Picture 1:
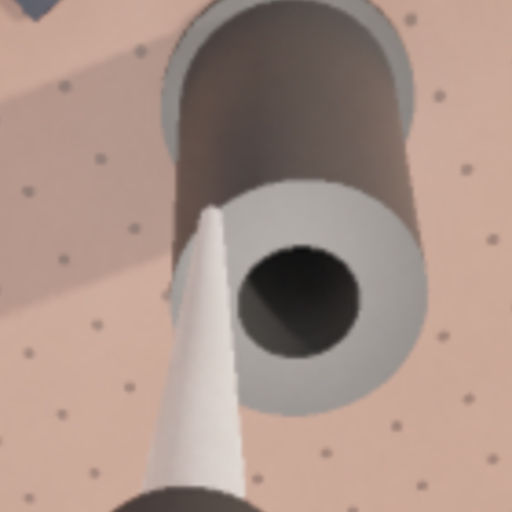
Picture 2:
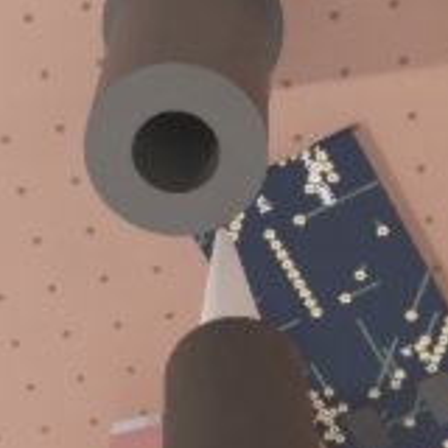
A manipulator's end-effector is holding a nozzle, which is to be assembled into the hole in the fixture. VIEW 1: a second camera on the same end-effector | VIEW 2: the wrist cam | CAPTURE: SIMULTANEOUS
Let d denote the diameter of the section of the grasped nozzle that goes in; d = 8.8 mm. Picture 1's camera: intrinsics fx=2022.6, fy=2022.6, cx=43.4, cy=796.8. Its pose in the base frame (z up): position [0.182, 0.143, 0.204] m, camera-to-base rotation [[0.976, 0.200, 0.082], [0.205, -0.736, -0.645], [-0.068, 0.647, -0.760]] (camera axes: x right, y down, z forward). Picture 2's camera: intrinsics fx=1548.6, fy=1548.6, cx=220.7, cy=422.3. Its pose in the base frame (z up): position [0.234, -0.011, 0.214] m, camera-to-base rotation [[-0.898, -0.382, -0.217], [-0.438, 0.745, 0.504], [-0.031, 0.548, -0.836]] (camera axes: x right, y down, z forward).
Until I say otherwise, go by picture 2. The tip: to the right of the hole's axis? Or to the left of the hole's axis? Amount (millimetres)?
Right, 6.9 mm

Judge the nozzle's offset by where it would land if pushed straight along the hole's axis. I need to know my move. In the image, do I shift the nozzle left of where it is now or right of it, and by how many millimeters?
Left of it, 6.9 mm
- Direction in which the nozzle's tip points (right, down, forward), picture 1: [0.09, -0.74, 0.66]

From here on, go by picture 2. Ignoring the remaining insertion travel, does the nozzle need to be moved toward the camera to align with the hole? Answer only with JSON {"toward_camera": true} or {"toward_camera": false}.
{"toward_camera": true}

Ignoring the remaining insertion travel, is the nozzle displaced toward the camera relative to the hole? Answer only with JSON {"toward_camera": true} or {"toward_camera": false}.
{"toward_camera": false}
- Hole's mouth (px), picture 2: [175, 152]

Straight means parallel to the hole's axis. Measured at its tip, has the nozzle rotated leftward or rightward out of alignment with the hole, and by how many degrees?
Leftward, 2.5°

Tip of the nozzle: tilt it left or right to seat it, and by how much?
Right by 2.5°
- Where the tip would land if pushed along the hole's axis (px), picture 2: [223, 229]

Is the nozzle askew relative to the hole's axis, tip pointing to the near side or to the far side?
Far side
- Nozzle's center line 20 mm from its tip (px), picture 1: [202, 353]
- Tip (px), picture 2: [223, 234]
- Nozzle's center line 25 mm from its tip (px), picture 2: [229, 307]
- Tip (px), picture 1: [211, 216]
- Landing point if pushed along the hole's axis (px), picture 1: [211, 208]
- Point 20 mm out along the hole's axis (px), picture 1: [305, 414]
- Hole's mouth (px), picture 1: [298, 303]
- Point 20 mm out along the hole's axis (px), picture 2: [166, 223]

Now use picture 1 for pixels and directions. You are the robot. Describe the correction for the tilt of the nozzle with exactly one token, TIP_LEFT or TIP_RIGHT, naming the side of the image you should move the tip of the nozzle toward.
TIP_LEFT

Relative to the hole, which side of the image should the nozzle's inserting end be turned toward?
Left

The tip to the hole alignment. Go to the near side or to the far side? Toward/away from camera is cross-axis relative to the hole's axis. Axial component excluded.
Far side

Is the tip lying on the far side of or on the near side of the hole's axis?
Near side

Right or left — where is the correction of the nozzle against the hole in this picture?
Right

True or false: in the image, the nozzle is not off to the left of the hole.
False
